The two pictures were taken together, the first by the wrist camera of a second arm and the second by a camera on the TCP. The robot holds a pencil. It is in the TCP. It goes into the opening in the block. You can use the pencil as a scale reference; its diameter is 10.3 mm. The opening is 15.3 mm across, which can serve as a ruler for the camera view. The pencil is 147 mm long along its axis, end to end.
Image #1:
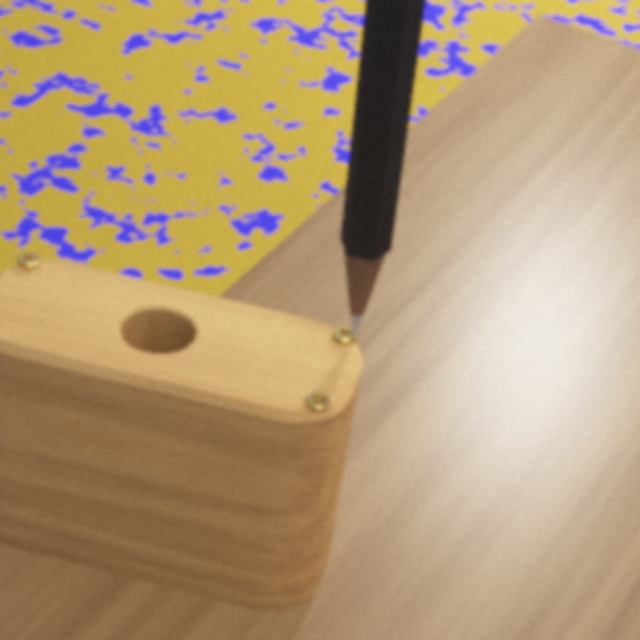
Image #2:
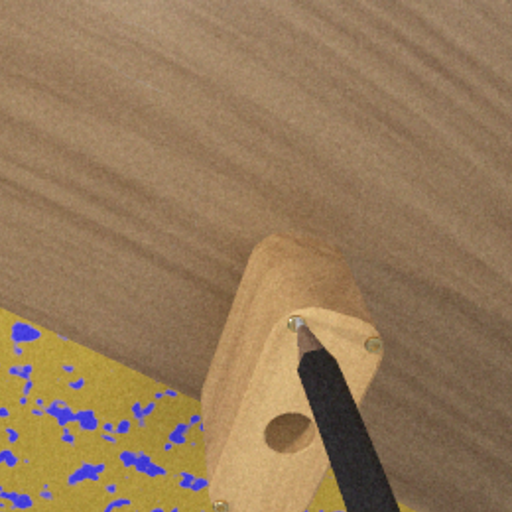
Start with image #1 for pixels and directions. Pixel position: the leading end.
x=354, y=332
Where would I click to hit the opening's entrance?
x=157, y=329
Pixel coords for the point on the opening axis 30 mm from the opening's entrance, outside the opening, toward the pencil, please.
x=164, y=199
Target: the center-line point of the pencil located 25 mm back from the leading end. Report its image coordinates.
x=367, y=232
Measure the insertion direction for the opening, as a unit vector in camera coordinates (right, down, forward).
[-0.10, 0.70, 0.71]
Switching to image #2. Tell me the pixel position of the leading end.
x=298, y=319
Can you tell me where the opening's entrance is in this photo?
x=290, y=434
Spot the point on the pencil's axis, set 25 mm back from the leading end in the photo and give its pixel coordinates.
x=319, y=371
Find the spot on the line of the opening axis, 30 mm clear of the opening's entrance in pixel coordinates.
x=304, y=501
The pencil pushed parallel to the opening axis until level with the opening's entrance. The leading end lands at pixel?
x=297, y=316
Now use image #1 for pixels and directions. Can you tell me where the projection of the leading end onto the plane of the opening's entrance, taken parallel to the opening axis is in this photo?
x=353, y=339
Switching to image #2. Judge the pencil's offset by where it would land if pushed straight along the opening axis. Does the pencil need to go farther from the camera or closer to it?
Farther from the camera, by 38.8 mm.
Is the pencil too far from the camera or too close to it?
Too close to the camera, by 38.8 mm.
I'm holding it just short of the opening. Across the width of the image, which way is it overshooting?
To the right.
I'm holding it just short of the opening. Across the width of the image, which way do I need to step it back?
To the left.
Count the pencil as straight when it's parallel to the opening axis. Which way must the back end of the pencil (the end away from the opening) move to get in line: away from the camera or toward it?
Toward it
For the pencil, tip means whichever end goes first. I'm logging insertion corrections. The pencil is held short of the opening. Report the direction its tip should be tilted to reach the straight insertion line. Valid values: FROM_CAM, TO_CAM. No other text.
FROM_CAM
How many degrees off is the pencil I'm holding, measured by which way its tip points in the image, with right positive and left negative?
-3.5°
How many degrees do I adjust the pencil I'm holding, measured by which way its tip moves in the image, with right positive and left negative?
3.5°
